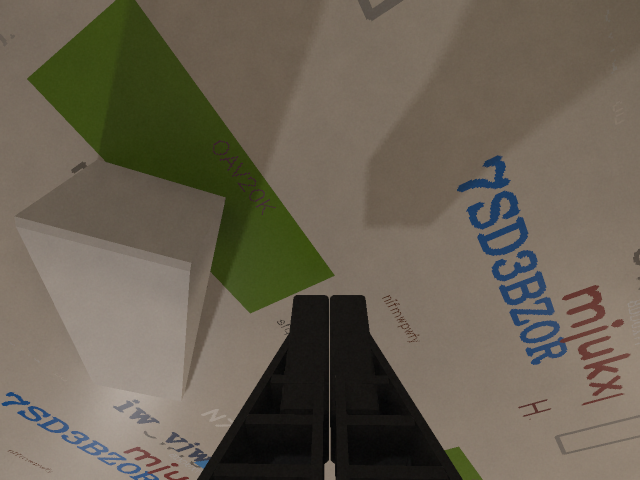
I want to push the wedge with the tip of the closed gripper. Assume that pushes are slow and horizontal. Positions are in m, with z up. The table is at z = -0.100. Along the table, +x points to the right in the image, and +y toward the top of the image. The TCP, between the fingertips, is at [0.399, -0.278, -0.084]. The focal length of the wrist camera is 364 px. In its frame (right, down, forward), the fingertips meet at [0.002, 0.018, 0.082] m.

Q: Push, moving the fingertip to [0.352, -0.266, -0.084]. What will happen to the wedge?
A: It slides, and turns counterclockwise by about 35° (seen from above).

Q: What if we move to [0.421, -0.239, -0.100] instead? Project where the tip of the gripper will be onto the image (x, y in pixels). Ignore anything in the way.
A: [441, 128]
